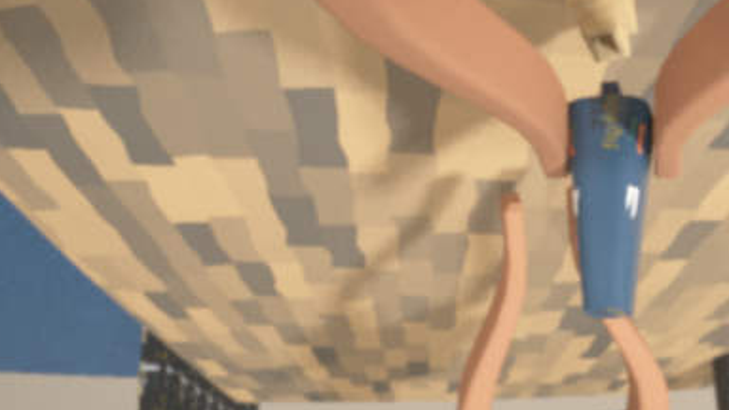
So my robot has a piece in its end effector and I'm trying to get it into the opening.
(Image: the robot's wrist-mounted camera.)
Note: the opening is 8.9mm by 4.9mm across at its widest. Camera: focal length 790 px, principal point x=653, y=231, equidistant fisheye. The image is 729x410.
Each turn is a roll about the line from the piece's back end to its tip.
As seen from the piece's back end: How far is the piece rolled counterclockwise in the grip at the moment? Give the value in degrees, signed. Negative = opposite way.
8
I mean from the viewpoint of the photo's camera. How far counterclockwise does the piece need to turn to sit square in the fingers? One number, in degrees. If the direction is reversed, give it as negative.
-8
